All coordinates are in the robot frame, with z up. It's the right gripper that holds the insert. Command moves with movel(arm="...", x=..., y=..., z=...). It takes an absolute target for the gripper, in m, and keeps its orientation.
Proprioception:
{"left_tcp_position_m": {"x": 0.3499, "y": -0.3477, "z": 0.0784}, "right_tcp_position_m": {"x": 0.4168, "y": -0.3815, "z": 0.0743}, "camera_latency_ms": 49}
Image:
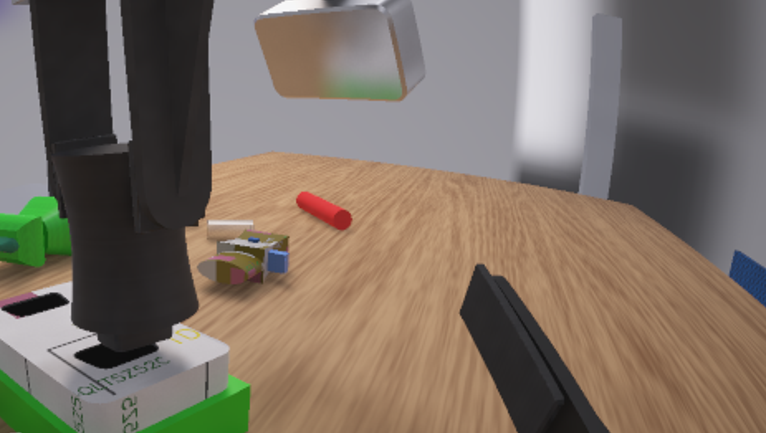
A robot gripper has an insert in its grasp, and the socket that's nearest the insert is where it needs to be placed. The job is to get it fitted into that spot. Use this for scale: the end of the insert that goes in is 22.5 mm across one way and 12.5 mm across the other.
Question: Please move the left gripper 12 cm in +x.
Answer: movel(arm="left", x=0.4699, y=-0.3477, z=0.0784)
